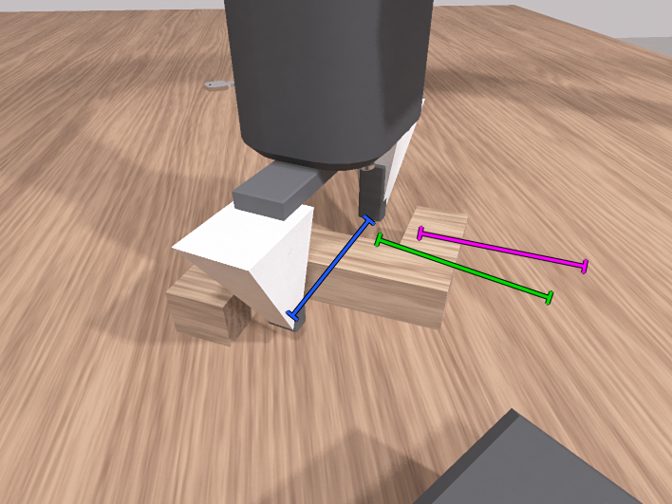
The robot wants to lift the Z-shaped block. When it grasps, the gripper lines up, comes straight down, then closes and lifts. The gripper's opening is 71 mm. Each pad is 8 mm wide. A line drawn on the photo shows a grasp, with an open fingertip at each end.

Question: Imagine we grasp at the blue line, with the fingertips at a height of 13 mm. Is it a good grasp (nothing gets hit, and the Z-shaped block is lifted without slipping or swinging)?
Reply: Yes.
